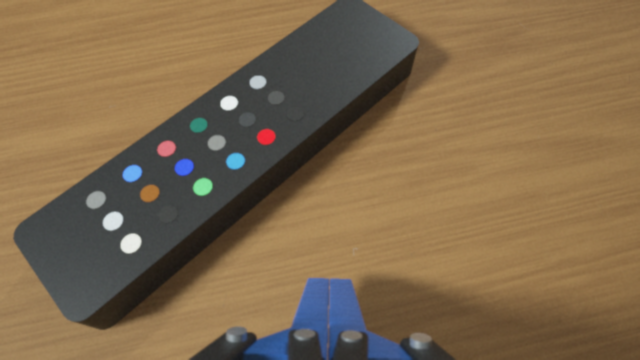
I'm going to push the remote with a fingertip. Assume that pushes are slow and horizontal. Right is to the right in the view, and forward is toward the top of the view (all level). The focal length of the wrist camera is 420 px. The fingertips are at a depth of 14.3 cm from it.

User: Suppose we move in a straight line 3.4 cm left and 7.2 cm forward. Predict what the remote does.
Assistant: It slides along with almost no turn.

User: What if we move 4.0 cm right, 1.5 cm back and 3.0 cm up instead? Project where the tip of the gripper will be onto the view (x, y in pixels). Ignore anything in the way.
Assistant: (482, 349)
